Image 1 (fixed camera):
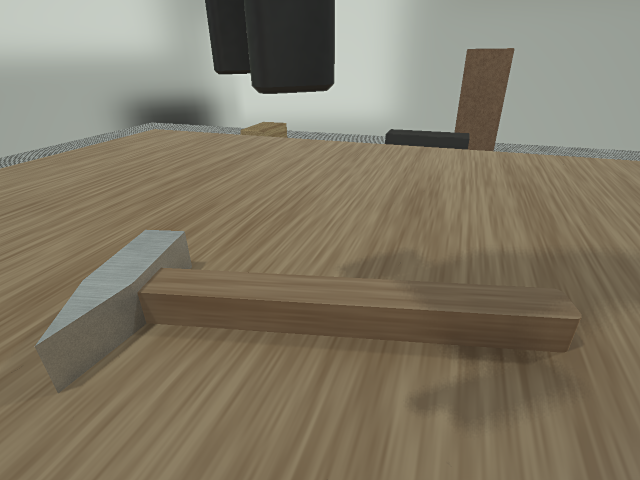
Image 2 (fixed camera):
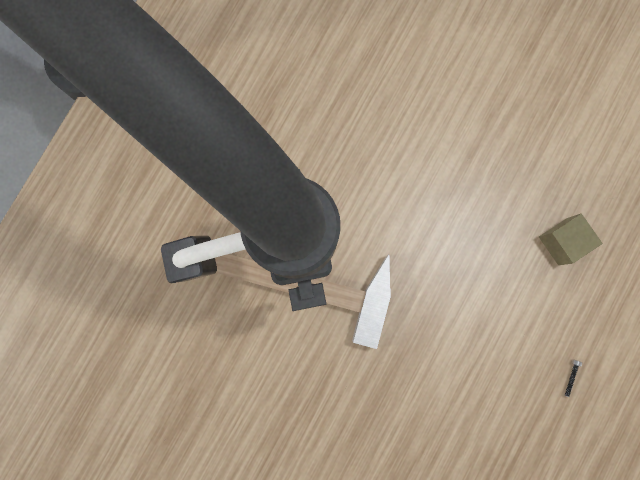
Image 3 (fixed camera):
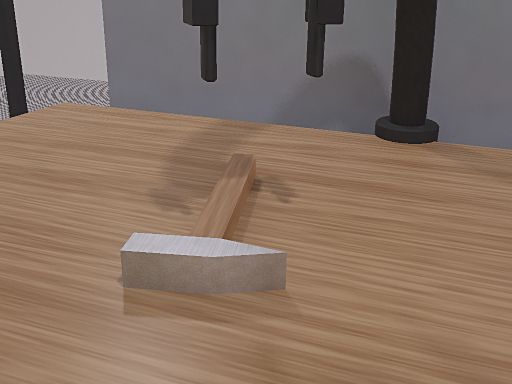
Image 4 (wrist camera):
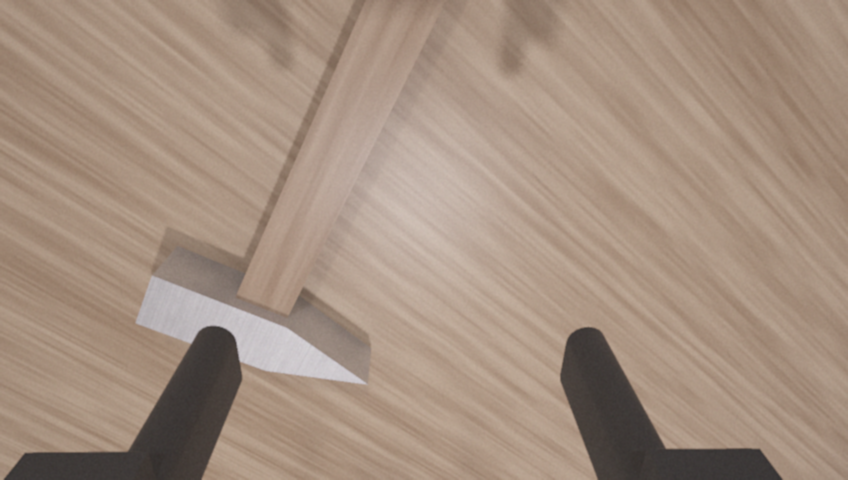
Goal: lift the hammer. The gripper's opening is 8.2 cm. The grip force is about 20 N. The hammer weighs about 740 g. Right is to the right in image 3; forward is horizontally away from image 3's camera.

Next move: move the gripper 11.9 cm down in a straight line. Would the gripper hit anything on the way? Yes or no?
Yes
